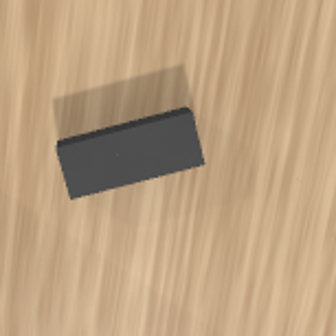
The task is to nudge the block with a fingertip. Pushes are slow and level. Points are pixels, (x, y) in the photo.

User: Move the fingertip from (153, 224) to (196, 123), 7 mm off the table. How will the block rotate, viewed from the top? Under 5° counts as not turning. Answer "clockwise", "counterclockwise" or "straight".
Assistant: counterclockwise
